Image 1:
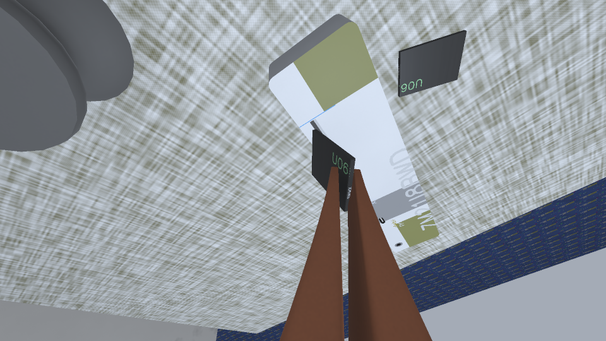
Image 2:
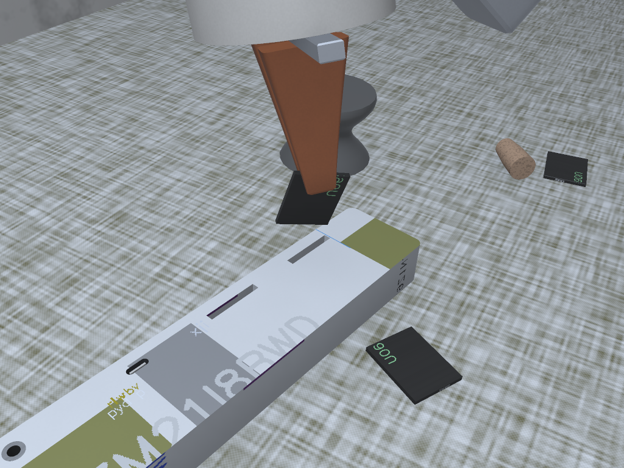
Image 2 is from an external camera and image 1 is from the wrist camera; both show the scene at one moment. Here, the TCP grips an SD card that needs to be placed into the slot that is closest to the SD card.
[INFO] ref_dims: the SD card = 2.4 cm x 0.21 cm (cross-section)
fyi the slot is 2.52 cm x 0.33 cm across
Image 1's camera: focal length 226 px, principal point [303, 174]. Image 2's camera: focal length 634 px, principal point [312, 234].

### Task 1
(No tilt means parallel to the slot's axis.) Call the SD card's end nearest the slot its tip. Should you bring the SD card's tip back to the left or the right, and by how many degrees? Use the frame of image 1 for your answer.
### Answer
The right, 19°

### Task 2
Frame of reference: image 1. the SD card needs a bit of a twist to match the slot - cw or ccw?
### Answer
ccw

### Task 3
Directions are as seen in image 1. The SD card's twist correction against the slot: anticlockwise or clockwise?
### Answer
The twist correction is anticlockwise.

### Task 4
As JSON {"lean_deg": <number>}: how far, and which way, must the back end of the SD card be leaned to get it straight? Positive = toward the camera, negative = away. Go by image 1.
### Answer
{"lean_deg": -5}

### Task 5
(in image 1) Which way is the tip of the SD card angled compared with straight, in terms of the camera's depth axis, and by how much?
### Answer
Away from the camera, 5°

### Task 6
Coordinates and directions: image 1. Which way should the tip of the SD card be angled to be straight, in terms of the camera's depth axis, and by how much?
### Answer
Toward the camera, 5°

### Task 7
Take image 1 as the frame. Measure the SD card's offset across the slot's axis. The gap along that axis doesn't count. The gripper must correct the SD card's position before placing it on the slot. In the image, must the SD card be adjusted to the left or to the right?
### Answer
To the right

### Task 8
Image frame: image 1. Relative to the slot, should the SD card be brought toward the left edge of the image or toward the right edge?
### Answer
It should be brought toward the right edge.
